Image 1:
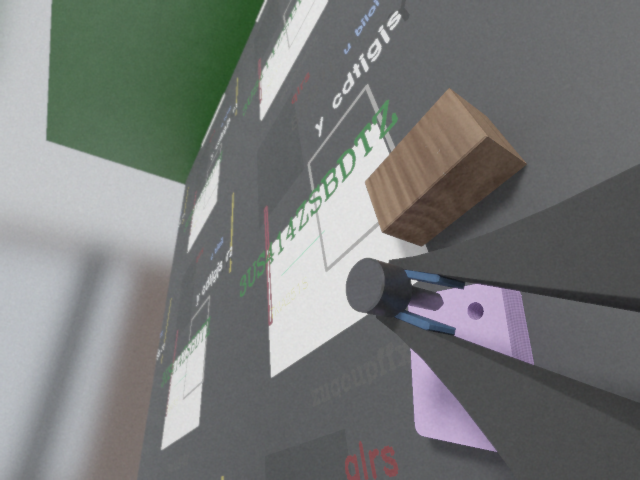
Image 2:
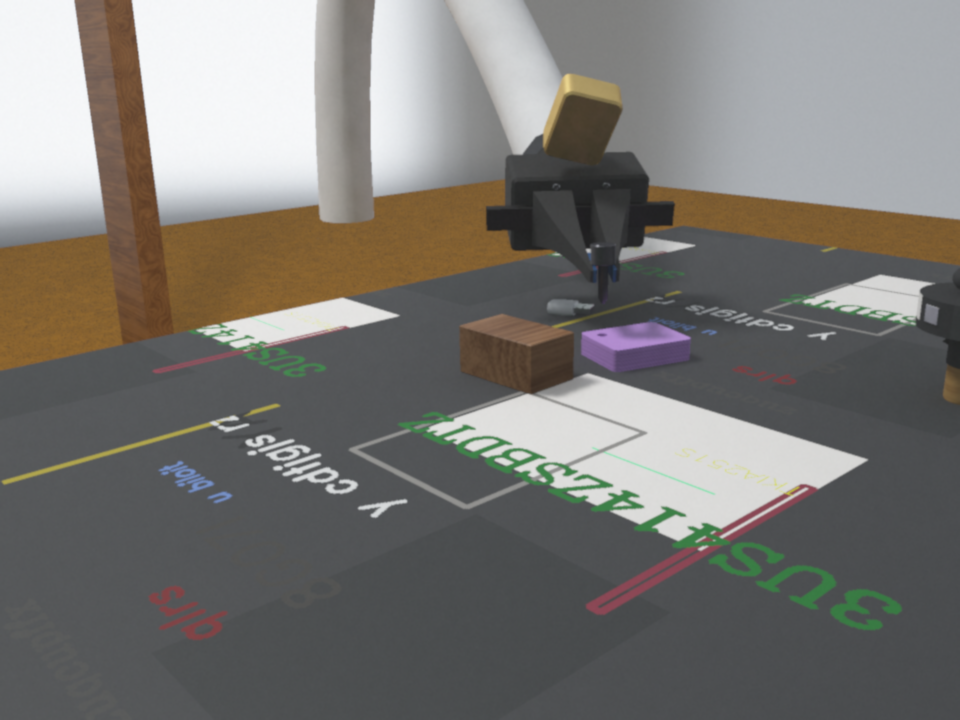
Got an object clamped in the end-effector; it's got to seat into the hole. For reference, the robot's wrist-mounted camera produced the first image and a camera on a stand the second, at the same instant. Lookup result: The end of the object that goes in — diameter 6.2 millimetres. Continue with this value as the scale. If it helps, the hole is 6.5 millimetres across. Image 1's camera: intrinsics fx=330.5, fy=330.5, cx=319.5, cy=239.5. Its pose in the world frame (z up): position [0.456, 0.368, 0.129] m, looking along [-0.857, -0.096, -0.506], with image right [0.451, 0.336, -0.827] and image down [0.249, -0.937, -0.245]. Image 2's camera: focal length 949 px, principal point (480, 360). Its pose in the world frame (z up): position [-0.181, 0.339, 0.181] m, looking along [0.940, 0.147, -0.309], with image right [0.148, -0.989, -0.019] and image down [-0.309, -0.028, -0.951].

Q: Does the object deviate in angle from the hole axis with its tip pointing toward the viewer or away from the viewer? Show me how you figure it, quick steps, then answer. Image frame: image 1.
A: If it were straight, the object would be seen about 38° from end-on
It's seen about 35° from end-on
Its rear end leans 38 - 35 = 3° toward the viewer, so its tip points away from the viewer
Final answer: away
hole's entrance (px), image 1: (475, 311)
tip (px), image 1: (441, 303)
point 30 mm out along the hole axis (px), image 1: (420, 298)
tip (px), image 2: (603, 303)
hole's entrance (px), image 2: (602, 334)
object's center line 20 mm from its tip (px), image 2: (603, 271)
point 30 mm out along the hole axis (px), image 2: (603, 287)
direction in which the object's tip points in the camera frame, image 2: [0.03, 0.97, 0.26]
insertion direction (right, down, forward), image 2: [0.02, 0.95, 0.31]
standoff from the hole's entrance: 19.8 mm
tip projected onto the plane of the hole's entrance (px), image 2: (602, 334)
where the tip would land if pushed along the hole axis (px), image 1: (475, 311)
